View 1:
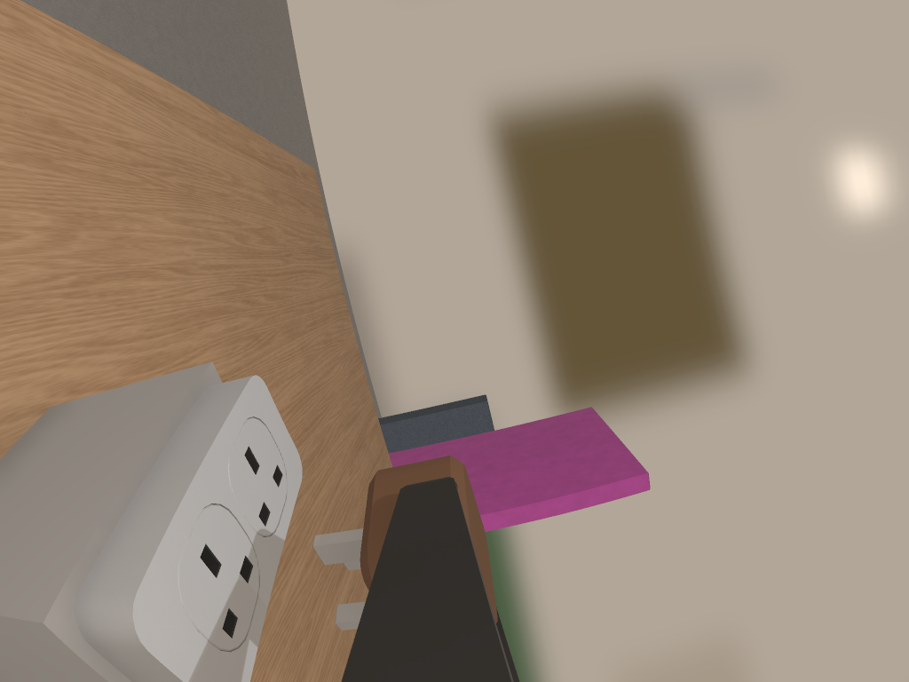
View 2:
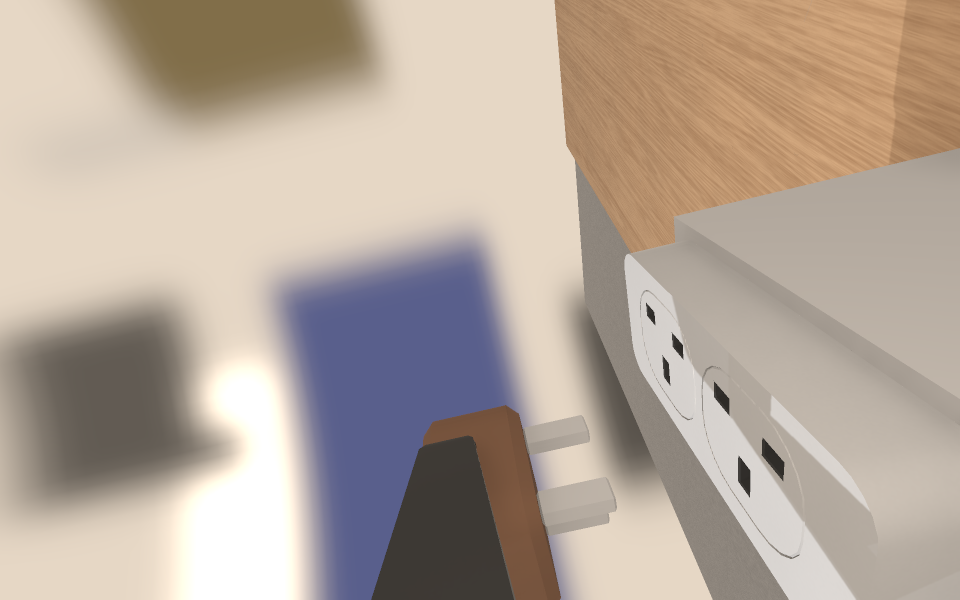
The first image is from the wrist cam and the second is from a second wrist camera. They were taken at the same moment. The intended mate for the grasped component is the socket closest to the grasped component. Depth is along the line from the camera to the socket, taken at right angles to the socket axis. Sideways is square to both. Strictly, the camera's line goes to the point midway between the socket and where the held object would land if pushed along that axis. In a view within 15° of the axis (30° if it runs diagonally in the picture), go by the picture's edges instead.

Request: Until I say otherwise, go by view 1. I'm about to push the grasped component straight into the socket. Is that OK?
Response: Yes. It's lined up and straight, so push it straight in.
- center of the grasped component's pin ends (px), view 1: [329, 567]
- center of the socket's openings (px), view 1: [223, 576]
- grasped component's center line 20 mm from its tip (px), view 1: [397, 558]
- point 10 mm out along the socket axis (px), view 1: [250, 575]
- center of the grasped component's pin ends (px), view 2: [603, 485]
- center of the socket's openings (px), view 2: [744, 454]
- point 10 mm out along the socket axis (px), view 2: [704, 463]
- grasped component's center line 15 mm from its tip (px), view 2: [545, 498]
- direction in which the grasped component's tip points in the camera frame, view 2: [0.97, -0.23, -0.04]
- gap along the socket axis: 36 mm
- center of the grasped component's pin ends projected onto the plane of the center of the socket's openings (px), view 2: [744, 454]
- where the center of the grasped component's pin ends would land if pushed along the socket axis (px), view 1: [223, 576]
